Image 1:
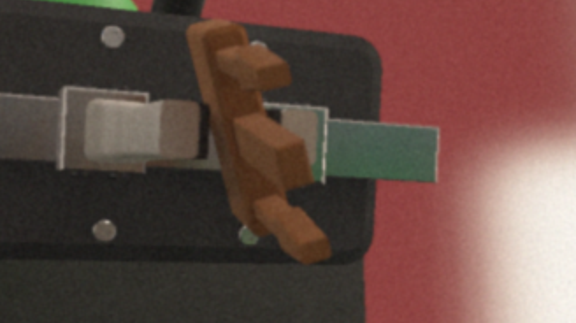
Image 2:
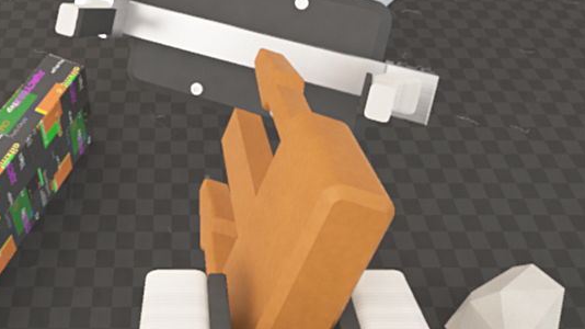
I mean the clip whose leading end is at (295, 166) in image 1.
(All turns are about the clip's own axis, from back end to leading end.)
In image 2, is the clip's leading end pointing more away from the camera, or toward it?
away
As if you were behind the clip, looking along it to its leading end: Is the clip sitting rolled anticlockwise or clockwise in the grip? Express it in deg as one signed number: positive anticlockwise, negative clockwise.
-19
